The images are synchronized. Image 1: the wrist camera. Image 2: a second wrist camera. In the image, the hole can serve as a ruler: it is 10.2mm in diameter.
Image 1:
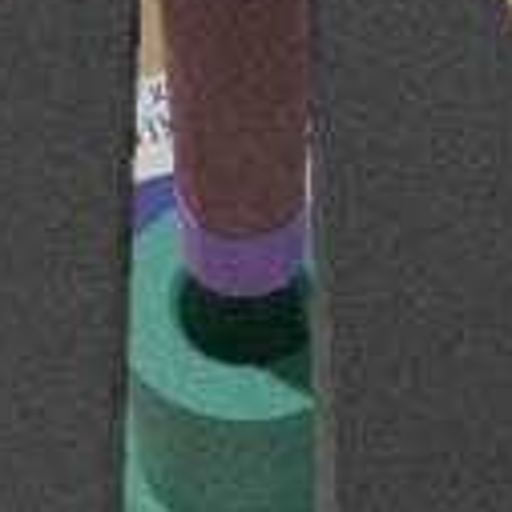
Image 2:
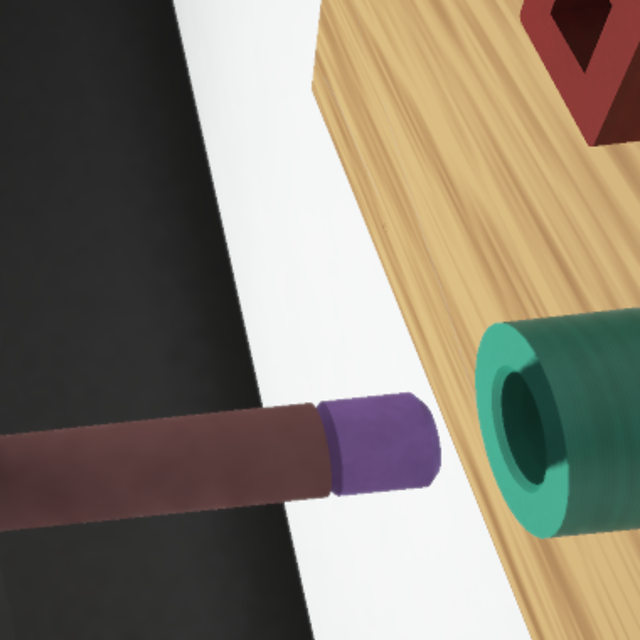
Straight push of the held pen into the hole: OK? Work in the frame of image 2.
Yes. It's lined up and straight, so push it straight in.
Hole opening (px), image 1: (247, 301)
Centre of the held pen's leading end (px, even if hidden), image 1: (244, 249)
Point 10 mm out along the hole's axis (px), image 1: (244, 236)
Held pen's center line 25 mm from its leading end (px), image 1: (235, 51)
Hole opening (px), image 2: (517, 428)
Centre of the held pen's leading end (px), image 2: (428, 438)
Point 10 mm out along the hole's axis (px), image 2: (406, 440)
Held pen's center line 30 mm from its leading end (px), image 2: (100, 472)
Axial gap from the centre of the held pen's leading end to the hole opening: 8 mm
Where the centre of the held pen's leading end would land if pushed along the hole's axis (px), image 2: (517, 428)
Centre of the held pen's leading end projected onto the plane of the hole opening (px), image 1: (247, 301)
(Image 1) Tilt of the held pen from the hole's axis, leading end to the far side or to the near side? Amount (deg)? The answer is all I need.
0°
